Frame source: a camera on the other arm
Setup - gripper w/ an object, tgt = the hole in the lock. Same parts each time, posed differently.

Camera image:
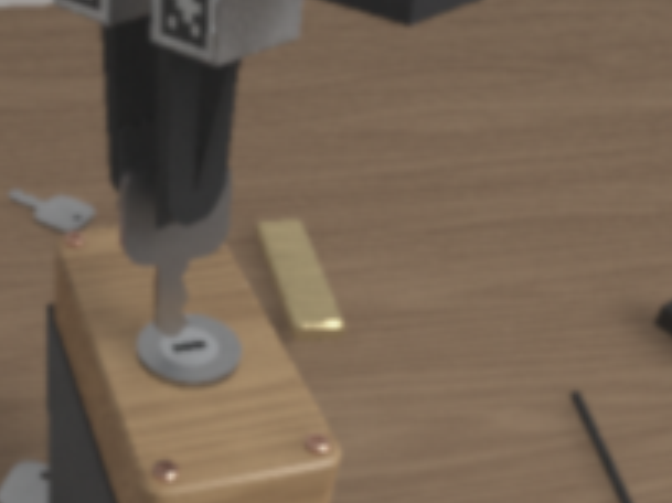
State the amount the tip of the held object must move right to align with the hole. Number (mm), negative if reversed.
+4.6
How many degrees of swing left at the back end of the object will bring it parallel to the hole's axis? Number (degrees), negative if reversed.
-2
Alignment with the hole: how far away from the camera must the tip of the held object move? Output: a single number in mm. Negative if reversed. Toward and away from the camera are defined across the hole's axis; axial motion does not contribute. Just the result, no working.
+1.4
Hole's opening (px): (189, 346)
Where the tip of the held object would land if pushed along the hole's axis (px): (169, 348)

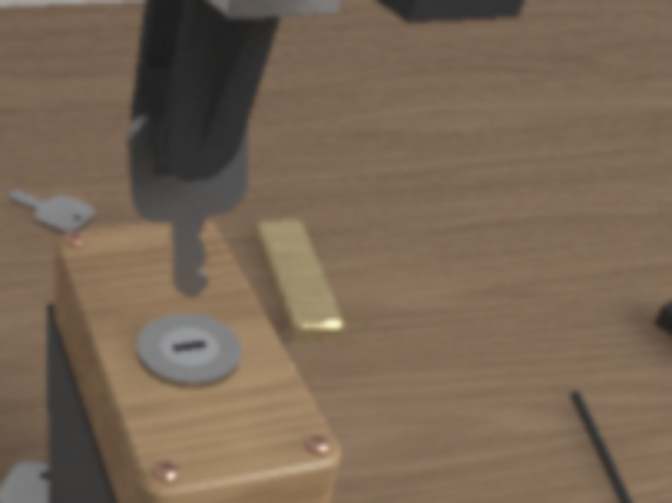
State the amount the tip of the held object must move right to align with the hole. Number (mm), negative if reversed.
+0.7
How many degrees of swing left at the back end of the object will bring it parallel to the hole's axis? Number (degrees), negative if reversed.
-6
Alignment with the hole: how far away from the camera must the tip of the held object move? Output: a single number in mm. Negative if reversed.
+3.7
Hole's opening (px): (189, 346)
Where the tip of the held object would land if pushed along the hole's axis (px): (185, 356)

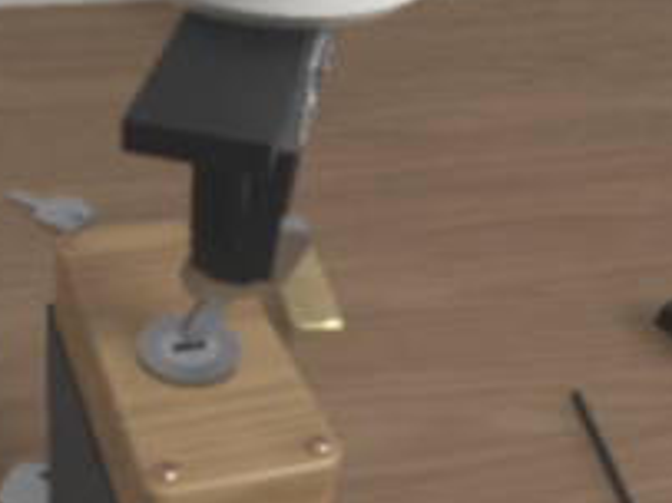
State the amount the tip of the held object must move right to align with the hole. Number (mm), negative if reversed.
-0.1
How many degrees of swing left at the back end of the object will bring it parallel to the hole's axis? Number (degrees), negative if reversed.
+18
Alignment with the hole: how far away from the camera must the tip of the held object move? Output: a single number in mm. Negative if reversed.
-1.4
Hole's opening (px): (189, 346)
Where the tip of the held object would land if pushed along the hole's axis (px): (190, 342)

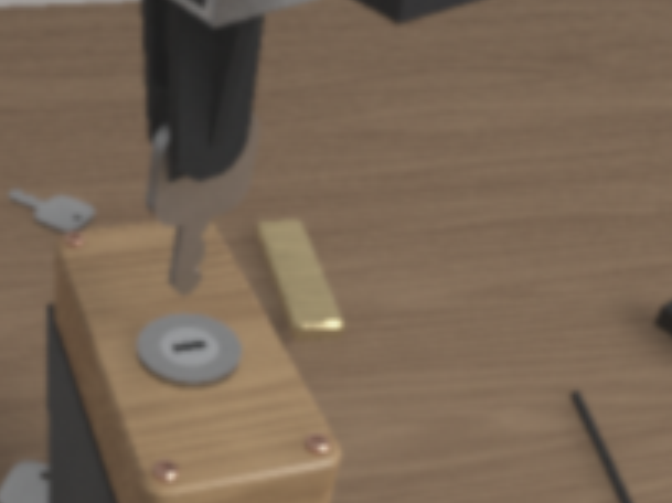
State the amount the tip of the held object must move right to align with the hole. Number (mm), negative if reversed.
+2.5
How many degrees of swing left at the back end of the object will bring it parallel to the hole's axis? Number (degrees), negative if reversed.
+3
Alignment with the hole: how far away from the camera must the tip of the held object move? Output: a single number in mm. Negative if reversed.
+0.9
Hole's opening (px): (189, 346)
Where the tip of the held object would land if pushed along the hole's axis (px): (178, 347)
